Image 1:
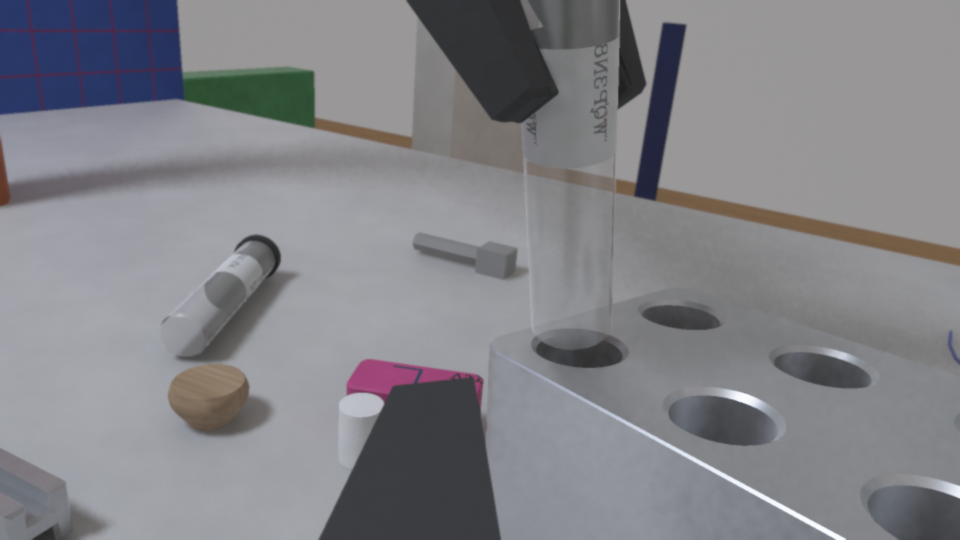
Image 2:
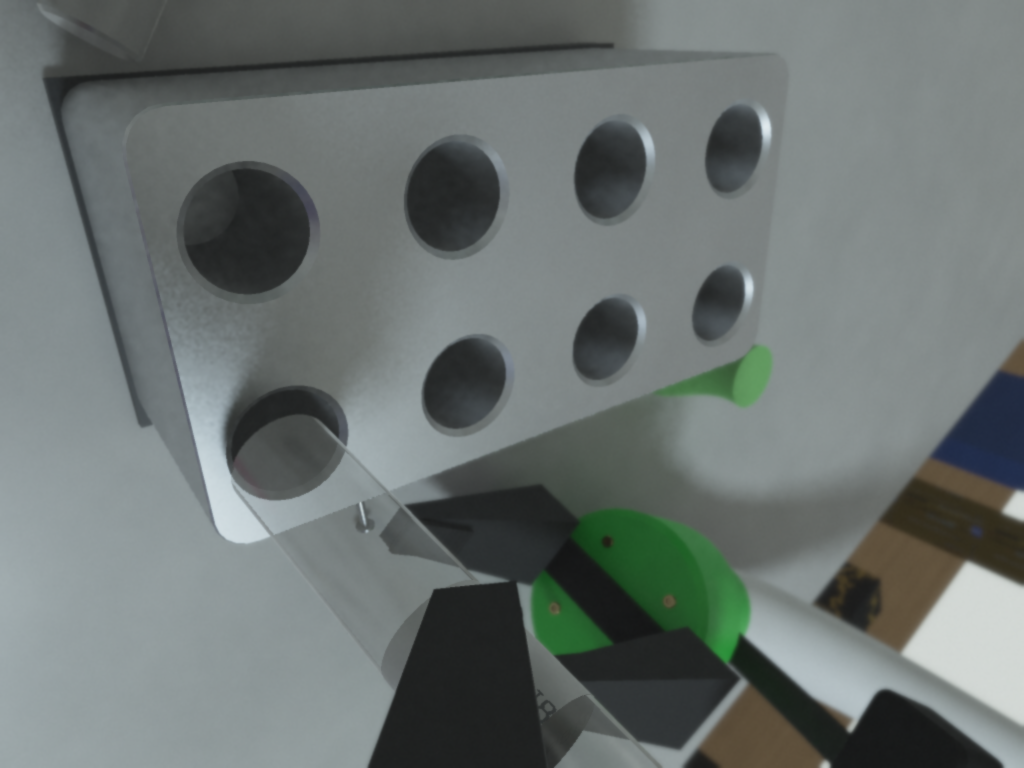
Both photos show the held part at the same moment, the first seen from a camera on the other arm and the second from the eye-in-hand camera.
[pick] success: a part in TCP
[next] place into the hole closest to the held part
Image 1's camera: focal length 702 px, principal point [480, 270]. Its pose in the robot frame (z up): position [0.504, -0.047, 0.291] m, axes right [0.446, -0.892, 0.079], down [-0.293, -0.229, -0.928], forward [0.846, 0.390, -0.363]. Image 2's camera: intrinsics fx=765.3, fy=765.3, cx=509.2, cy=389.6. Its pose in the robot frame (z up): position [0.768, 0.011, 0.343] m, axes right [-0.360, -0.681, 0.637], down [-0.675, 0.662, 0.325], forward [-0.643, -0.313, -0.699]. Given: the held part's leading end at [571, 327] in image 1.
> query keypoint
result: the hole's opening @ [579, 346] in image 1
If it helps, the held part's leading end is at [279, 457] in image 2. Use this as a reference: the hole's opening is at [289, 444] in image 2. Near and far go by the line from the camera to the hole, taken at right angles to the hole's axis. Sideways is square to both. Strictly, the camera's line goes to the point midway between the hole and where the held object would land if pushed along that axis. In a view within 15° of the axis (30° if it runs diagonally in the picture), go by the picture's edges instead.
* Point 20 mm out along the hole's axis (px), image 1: [584, 277]
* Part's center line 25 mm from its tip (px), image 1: [570, 249]
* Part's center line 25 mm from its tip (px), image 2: [346, 531]
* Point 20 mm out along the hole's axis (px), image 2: [327, 485]
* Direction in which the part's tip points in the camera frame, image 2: [-0.66, -0.51, 0.55]
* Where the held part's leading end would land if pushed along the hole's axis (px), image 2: [272, 448]
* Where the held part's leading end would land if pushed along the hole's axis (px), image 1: [570, 342]

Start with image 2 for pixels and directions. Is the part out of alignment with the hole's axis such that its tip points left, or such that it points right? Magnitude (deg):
1° left

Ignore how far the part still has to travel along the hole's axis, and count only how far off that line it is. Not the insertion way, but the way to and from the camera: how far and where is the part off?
1.9 mm too close to the camera

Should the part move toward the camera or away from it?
away

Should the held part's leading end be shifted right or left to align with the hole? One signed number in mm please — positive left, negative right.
-3.3

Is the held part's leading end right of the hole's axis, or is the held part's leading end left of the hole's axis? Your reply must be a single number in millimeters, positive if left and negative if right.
3.3

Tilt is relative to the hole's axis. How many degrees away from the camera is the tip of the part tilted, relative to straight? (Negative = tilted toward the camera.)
-16°

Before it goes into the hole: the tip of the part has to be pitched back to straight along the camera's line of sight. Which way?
Away from the lens
